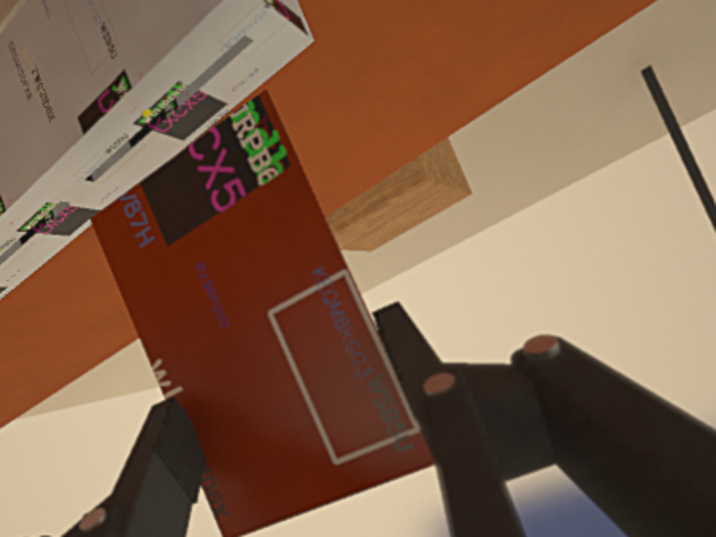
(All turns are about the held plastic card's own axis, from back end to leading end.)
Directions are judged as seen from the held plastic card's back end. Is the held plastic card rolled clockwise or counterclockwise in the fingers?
counterclockwise
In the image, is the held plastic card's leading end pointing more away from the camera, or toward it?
away
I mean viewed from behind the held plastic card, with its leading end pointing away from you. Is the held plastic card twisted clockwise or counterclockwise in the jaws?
counterclockwise
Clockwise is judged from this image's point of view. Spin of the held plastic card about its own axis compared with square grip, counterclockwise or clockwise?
counterclockwise
